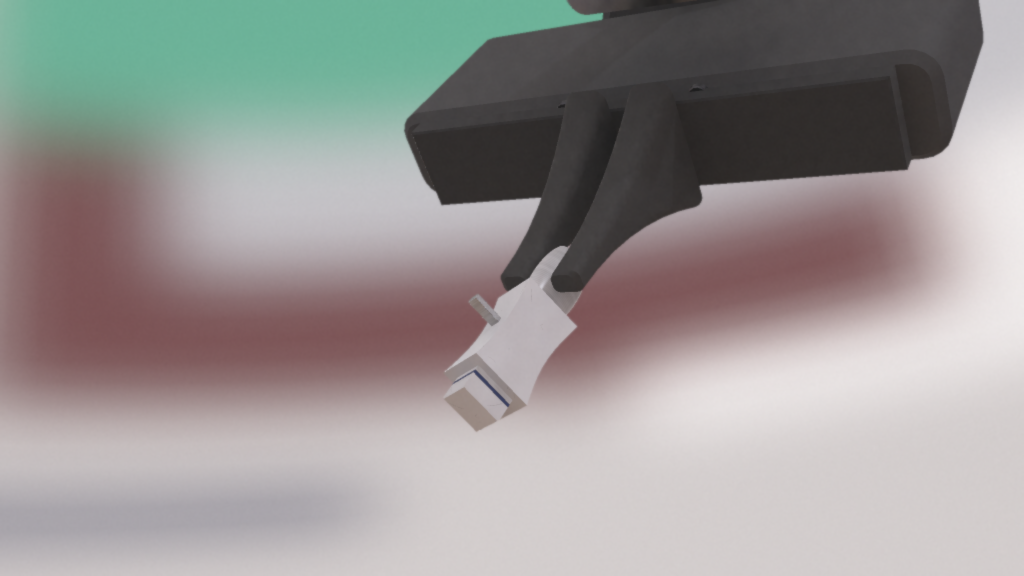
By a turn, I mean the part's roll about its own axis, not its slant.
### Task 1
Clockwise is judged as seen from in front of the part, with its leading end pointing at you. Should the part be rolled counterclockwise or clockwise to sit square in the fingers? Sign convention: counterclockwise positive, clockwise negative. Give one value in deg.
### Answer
-27
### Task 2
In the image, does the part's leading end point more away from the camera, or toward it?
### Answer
toward
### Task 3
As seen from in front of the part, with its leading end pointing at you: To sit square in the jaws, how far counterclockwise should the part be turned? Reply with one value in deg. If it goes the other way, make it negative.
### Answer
-27
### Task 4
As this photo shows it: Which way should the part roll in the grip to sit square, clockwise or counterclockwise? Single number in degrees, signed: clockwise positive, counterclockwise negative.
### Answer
+27
